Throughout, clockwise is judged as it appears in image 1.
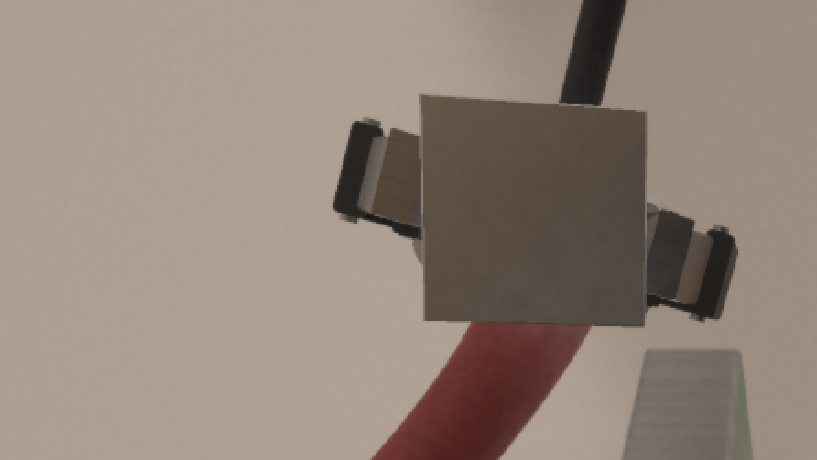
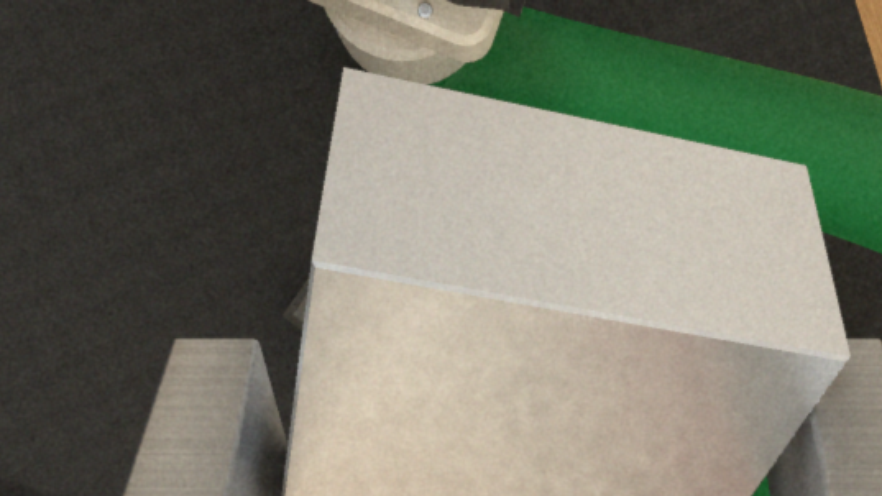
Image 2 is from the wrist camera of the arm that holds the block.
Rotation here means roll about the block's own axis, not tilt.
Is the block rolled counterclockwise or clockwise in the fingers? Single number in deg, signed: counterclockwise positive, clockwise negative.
14.0
